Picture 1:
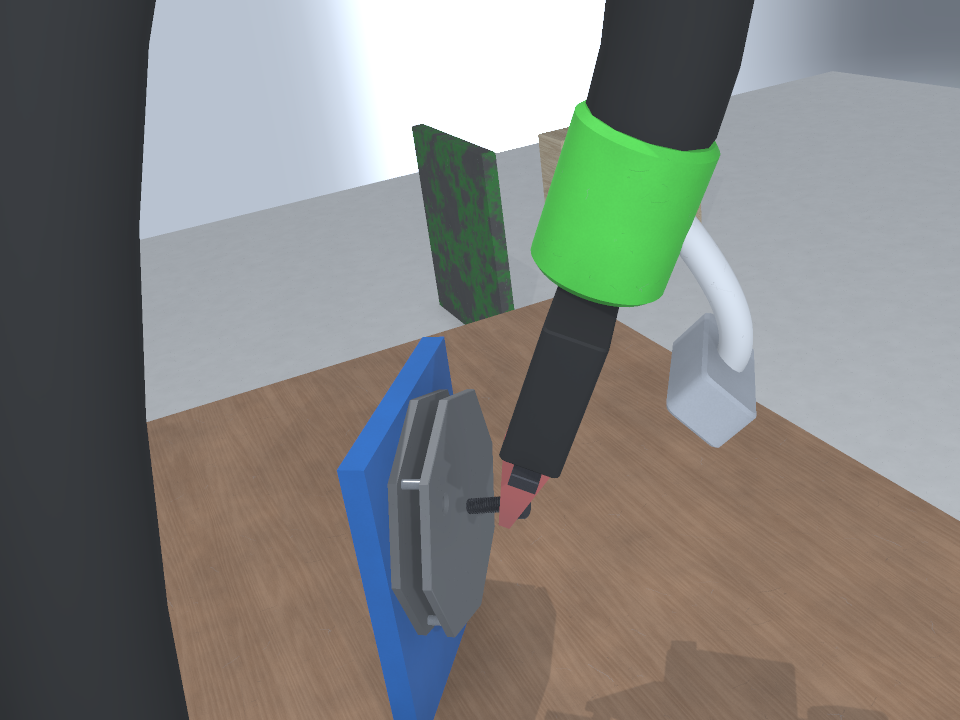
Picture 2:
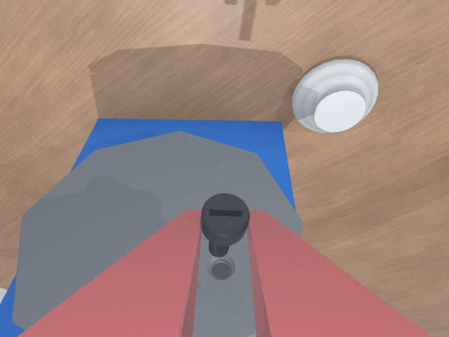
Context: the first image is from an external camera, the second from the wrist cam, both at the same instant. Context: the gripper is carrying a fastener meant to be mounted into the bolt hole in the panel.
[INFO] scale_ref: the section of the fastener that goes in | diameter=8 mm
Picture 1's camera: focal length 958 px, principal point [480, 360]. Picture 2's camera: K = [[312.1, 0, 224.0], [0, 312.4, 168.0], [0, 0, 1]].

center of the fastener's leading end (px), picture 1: [469, 506]
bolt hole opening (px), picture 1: [445, 504]
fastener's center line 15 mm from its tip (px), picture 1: [496, 504]
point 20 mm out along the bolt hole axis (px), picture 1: [484, 505]
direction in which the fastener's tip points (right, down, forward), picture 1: [-0.90, 0.12, 0.42]
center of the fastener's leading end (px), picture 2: [218, 248]
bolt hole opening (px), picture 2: [221, 266]
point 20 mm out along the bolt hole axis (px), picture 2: [220, 240]
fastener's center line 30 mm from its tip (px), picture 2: [226, 213]
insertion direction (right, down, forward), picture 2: [0.00, 0.71, 0.71]
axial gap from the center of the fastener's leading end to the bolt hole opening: 11.8 mm
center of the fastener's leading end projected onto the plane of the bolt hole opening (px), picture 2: [218, 262]
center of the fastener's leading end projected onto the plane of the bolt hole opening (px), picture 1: [446, 505]
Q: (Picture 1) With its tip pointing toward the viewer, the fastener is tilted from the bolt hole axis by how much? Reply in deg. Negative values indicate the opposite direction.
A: -11
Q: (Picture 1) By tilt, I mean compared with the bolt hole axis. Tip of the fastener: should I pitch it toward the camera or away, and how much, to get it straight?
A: Toward, 11°
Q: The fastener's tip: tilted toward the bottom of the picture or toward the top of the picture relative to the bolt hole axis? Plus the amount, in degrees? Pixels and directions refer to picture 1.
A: down, 5 degrees
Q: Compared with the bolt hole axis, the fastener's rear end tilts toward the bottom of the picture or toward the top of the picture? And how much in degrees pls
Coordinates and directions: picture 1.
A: up, 5 degrees
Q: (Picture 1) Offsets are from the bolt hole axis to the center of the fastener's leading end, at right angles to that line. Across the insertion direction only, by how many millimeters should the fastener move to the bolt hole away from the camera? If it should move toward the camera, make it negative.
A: -1.7 mm
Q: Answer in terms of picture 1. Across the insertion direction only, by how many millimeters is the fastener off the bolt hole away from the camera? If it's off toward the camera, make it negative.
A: +1.7 mm
